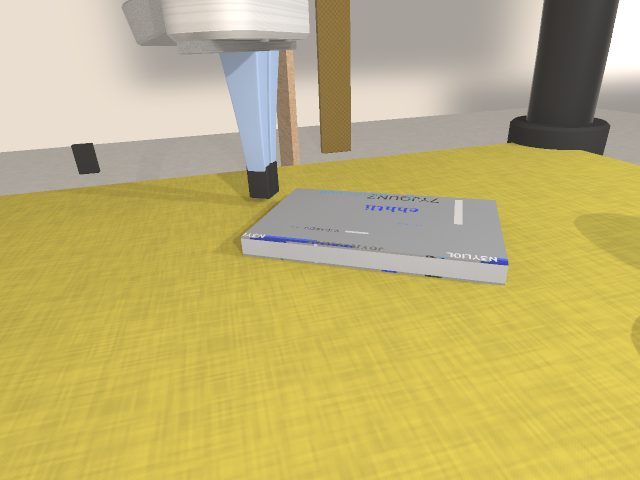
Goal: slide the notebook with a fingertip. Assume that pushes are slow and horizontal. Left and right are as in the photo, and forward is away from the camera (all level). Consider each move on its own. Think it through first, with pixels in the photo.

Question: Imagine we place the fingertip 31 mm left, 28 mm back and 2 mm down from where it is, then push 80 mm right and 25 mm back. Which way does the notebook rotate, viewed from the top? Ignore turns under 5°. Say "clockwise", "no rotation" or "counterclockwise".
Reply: Center of mass: [377, 225]
Path: [210, 212] to [338, 223]
The line of the push goes through the center of mass.
That leaves almost no lever to turn it.
Answer: no rotation

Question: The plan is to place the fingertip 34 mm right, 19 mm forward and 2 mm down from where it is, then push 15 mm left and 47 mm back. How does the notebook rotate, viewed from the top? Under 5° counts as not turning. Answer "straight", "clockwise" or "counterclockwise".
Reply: Center of mass: [377, 225]
Path: [314, 186] to [290, 210]
Looking along the push, its line passes 58 mm right of the center of mass.
Pushing on the right turns it counterclockwise.
Answer: counterclockwise

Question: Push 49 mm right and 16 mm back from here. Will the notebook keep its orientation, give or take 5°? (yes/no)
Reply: Center of mass: [377, 225]
Path: [264, 194] to [337, 199]
Looking along the push, its line passes 36 mm left of the center of mass.
Pushing on the left turns it clockwise.
Answer: no

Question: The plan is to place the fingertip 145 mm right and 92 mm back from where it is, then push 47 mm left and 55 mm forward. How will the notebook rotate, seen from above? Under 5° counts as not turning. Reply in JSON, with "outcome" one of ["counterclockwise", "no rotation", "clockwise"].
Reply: Center of mass: [377, 225]
Path: [541, 244] to [418, 208]
Looking along the push, its line passes 36 mm right of the center of mass.
Pushing on the right turns it counterclockwise.
Answer: {"outcome": "counterclockwise"}

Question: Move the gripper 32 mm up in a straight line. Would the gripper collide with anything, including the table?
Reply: Path of the gripper's tip: [264, 194] to [260, 147]
Height above the table: 6 mm to 39 mm
Nothing is in the way.
Answer: No
